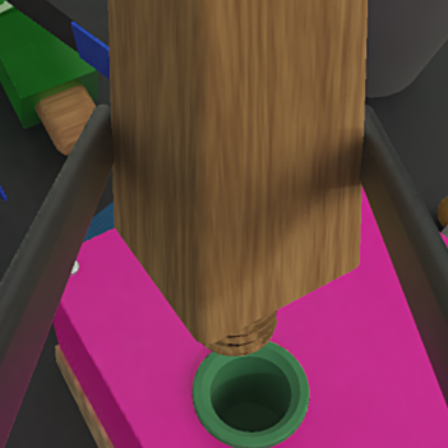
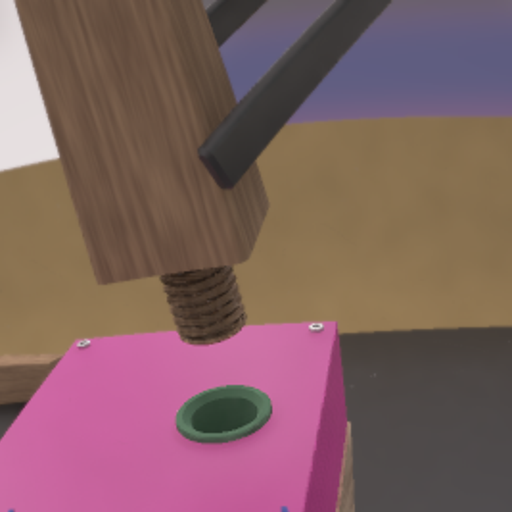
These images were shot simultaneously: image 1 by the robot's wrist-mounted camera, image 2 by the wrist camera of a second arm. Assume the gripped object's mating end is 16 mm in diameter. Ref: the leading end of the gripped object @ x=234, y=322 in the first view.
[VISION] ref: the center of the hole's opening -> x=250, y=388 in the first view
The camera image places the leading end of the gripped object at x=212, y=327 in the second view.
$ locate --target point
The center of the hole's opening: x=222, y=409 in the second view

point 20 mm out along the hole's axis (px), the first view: x=252, y=334
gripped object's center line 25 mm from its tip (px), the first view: x=234, y=227
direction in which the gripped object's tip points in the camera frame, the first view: [0.00, 0.79, 0.61]
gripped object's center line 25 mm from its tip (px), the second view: x=182, y=225
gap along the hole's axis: 23.2 mm
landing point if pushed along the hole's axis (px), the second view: x=231, y=414
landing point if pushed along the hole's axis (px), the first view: x=233, y=386
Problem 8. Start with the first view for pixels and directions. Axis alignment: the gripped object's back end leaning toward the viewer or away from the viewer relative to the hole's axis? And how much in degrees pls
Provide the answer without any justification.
5 deg away
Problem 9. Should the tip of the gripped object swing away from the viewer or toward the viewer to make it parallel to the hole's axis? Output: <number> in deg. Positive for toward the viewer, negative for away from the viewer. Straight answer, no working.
-5
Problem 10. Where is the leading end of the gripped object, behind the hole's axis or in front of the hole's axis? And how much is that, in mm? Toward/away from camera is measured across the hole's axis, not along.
0.5 mm behind
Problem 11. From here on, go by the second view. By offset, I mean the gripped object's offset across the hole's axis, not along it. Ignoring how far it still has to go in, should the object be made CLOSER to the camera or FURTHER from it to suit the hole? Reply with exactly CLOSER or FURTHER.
FURTHER
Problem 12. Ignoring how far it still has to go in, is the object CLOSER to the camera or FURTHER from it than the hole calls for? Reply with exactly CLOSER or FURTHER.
CLOSER
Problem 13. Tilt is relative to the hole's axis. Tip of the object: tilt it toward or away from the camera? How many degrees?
Toward, 3°
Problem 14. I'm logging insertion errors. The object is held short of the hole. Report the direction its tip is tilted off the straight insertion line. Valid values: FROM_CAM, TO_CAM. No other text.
FROM_CAM
